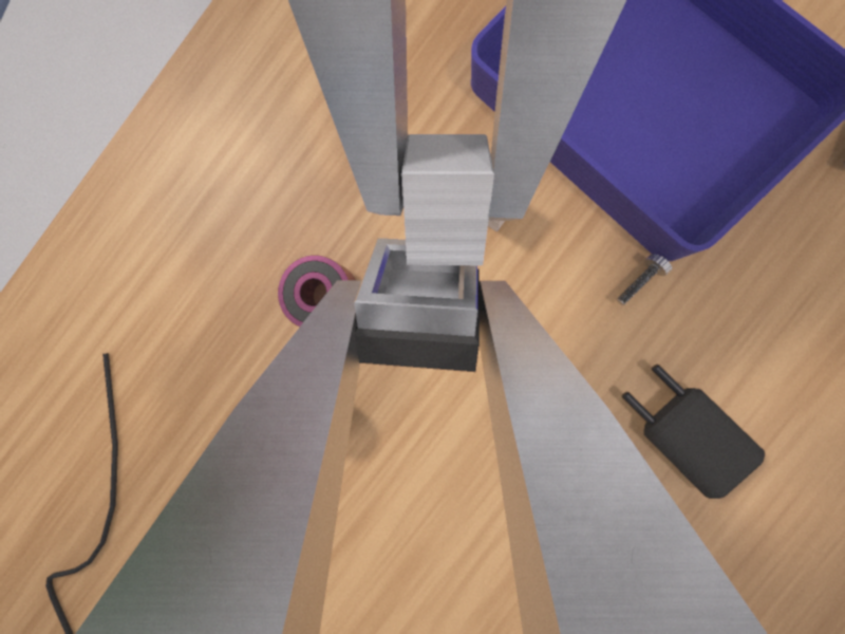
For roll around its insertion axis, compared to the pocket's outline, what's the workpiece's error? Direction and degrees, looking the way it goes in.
Counterclockwise 4°

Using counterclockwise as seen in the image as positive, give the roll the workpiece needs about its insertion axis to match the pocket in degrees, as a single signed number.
-4

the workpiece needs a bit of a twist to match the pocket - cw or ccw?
cw

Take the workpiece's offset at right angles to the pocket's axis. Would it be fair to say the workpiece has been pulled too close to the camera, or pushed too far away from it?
pushed

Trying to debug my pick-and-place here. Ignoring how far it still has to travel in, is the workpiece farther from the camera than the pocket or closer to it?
Farther

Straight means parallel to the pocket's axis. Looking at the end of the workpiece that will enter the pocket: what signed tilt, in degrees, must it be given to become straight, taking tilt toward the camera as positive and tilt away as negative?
5°

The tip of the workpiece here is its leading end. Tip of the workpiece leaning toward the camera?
No

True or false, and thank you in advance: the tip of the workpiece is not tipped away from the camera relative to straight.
False

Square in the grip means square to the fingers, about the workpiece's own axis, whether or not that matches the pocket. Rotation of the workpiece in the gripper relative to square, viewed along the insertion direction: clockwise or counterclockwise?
Counterclockwise

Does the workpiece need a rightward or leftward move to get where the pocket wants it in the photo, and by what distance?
Leftward, 6.3 mm

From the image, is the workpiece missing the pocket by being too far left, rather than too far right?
No
